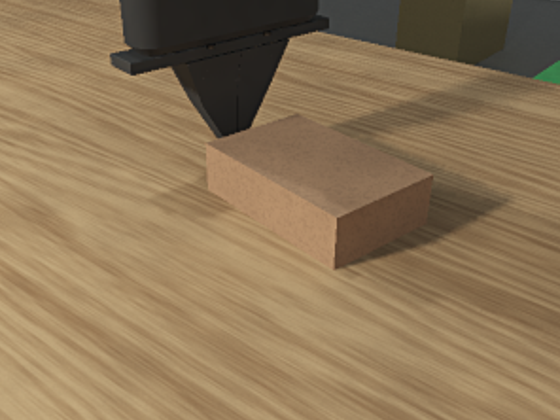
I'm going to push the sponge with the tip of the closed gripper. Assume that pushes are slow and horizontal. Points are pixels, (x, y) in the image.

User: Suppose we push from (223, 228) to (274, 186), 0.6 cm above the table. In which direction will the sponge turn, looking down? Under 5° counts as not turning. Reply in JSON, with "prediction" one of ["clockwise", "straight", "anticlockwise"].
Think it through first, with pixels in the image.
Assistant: In the image, it goes mostly right.
The center of mass is at (313, 182). Projected to the push's height, it's at (312, 194).
The push's line passes above the center of mass.
Pushing right, above the center of mass, turns it clockwise.
Answer: {"prediction": "clockwise"}
